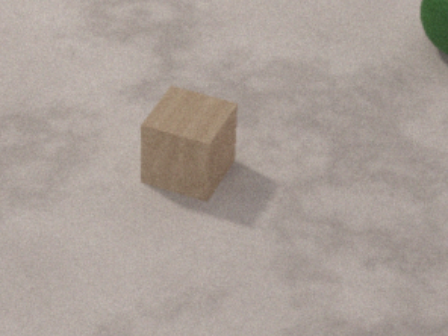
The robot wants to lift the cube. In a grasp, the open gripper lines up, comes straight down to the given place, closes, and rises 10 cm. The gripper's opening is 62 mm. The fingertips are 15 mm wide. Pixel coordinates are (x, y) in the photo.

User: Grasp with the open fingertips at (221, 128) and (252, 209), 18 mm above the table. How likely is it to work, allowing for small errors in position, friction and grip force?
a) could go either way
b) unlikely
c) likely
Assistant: b
